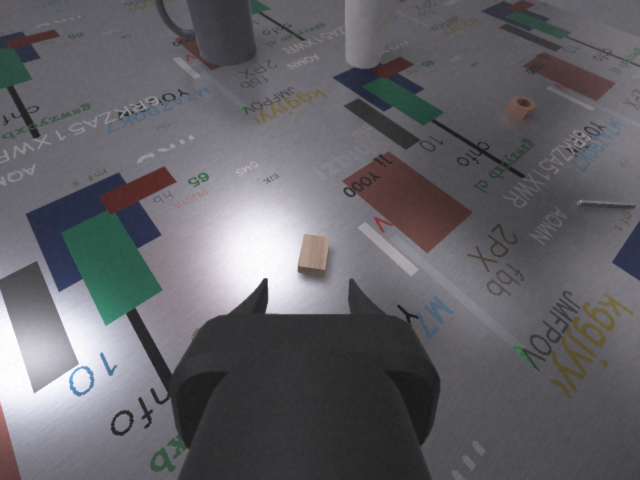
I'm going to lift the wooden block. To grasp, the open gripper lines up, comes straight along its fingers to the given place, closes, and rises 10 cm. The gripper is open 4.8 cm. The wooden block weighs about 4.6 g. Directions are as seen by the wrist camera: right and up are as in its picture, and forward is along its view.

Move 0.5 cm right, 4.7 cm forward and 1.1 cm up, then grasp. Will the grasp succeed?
No

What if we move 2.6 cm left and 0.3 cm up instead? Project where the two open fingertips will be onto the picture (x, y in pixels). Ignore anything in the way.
[225, 283] and [305, 284]
